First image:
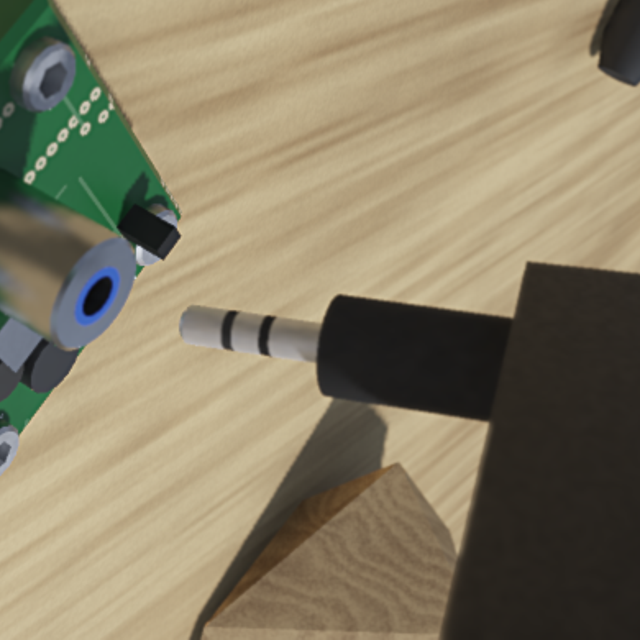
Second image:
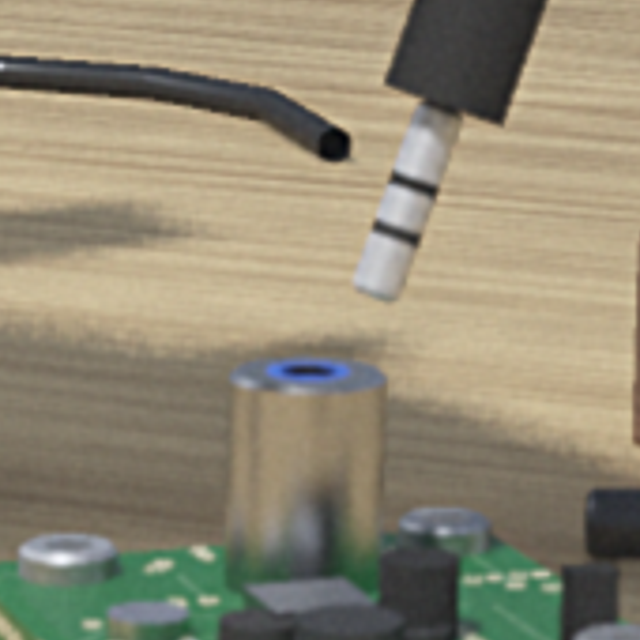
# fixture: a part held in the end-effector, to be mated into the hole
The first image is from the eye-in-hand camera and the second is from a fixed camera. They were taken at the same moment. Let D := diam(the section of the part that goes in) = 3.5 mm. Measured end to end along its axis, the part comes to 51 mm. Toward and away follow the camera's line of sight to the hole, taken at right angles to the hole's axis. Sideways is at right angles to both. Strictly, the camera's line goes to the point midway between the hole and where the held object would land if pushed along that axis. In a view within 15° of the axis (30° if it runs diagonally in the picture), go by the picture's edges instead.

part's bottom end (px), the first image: (184, 323)
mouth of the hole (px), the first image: (97, 296)
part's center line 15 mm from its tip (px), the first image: (344, 346)
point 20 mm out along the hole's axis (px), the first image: (279, 406)
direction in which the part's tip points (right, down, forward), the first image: [-0.94, -0.10, 0.31]
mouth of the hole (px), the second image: (308, 371)
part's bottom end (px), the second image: (373, 297)
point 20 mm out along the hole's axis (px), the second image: (316, 87)
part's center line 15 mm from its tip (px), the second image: (447, 92)
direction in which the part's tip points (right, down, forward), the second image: [-0.33, 0.94, -0.11]
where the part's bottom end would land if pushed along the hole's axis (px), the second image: (370, 384)
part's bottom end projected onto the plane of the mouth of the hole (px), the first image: (133, 292)
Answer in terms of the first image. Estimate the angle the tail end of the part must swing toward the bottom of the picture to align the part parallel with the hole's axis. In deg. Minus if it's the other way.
+20
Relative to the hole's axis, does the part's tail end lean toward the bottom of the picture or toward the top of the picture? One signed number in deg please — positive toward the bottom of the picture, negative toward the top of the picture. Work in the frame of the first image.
-20
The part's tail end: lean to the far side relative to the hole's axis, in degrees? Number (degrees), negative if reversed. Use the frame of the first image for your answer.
+2
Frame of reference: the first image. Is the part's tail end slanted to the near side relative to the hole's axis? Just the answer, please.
no
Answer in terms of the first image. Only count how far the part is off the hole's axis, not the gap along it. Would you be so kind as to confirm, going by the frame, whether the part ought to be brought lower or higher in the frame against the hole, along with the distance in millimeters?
Lower, 1.9 mm
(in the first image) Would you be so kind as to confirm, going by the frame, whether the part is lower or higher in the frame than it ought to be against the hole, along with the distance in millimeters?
Higher, 1.9 mm
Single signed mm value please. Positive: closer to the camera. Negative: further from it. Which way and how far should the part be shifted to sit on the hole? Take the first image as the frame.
5.4
